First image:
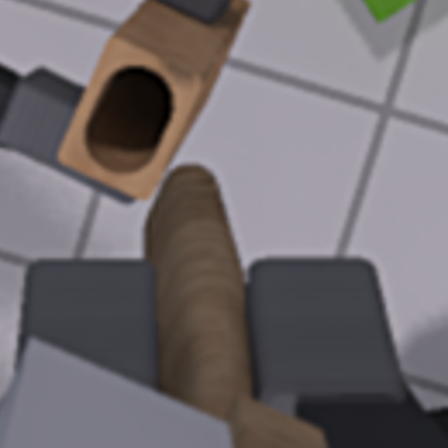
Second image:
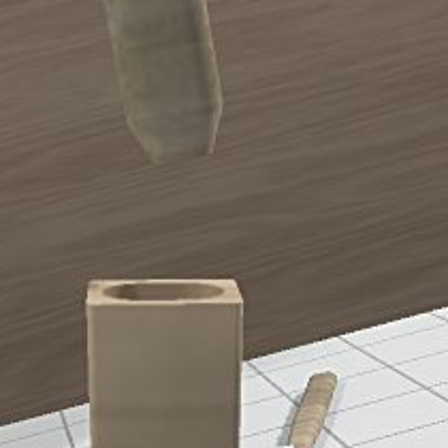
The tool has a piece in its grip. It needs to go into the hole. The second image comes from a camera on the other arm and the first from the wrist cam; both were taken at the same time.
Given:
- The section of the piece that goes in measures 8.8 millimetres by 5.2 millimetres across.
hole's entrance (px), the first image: (129, 120)
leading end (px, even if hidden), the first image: (180, 204)
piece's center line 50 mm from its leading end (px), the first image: (195, 310)
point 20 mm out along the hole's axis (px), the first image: (90, 173)
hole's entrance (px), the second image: (163, 291)
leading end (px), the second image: (183, 158)
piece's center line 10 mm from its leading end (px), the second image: (162, 44)
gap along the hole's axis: 1.0 cm
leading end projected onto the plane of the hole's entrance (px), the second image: (183, 272)
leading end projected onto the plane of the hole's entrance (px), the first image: (196, 175)

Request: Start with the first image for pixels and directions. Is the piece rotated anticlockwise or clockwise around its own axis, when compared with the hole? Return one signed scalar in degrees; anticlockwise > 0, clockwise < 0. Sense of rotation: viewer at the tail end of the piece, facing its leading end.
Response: -1

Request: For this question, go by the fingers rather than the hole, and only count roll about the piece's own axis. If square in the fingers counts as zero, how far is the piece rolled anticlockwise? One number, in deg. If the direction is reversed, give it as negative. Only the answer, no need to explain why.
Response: -25

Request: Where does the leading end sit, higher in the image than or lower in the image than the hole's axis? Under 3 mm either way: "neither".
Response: lower

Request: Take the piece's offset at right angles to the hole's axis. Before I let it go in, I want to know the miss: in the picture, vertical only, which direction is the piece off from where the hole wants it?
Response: Down

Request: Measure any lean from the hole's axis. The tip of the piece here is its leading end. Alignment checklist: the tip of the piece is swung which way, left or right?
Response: left

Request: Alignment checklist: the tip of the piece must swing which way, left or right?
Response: right

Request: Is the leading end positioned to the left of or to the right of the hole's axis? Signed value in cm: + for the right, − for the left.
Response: +0.6

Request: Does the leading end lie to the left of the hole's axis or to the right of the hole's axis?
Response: right

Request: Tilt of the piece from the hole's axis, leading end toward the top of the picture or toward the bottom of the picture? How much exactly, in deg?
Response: down, 7°

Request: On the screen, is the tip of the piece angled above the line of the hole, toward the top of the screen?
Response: No

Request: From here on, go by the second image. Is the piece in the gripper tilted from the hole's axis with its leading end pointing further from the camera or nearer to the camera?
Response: nearer

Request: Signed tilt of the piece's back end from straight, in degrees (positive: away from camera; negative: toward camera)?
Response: +5°
